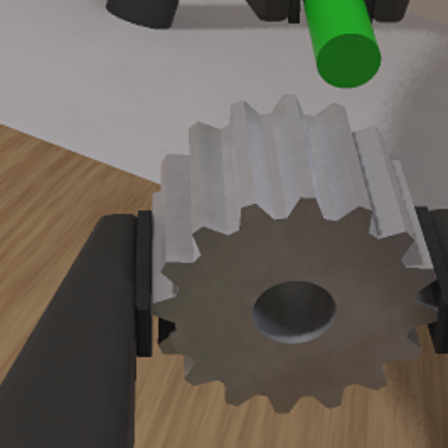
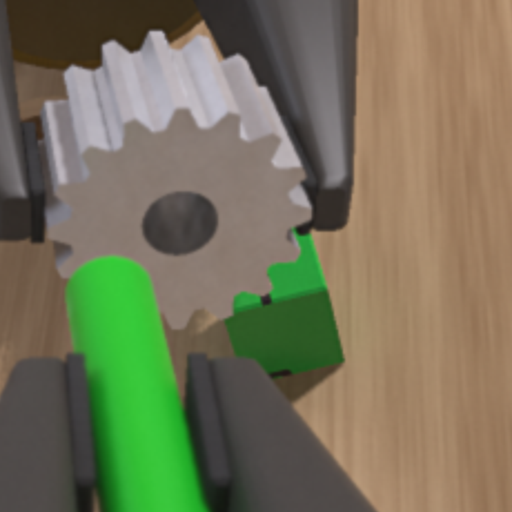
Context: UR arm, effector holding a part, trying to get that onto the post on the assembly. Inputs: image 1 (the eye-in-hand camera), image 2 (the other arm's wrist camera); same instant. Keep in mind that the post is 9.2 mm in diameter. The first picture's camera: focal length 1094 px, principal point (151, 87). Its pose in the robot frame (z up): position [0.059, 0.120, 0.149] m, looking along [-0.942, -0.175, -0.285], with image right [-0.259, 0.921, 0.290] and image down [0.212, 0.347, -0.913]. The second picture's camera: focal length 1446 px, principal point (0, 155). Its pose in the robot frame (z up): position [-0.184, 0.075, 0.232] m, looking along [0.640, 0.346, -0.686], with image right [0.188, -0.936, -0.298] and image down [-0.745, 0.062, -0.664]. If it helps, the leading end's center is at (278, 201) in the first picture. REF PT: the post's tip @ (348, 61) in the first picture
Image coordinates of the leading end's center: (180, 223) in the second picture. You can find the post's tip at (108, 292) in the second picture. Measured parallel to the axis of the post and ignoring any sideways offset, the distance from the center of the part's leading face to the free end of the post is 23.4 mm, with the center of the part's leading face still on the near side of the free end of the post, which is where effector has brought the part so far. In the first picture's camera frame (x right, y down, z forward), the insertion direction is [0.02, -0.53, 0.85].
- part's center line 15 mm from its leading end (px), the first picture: (289, 279)
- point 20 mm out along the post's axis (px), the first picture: (370, 141)
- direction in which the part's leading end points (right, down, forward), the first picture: [0.01, -0.52, 0.85]
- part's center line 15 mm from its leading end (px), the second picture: (161, 160)
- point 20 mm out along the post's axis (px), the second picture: (88, 193)
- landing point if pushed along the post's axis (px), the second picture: (214, 341)
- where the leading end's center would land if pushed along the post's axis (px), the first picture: (265, 102)
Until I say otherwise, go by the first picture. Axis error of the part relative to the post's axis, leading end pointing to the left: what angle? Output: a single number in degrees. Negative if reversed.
1
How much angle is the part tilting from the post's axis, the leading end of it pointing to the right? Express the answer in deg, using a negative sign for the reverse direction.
-1
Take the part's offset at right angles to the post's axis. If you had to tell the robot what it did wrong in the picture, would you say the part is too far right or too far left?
I'd say it's too far left.
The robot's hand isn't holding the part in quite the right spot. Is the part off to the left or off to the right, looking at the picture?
It's off to the left.
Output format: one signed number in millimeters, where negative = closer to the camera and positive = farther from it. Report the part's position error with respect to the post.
4.2
